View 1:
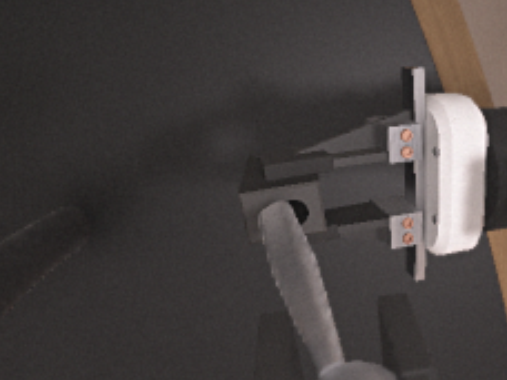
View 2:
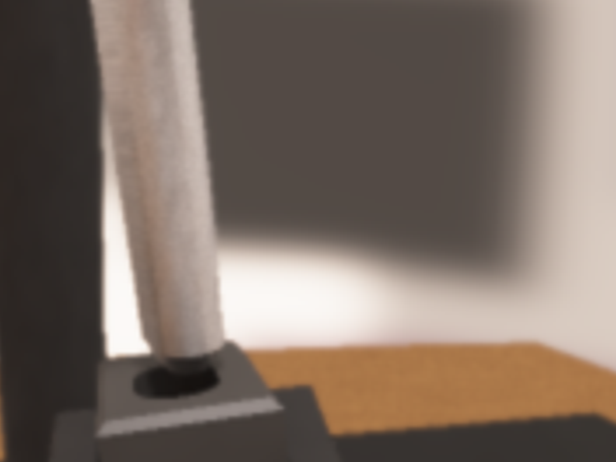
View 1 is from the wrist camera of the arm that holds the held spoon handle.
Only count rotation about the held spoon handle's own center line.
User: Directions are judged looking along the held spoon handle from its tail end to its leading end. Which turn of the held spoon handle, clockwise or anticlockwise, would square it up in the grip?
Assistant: clockwise
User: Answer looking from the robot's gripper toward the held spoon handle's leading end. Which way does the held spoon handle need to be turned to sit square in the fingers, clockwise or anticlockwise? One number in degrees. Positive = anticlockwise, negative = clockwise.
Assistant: -21
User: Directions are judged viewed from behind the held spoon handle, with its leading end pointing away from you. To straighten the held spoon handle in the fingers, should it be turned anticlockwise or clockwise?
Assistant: clockwise
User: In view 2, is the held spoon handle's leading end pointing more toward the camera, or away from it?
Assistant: away
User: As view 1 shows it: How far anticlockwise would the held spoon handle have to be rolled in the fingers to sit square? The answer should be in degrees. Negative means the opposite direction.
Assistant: -21
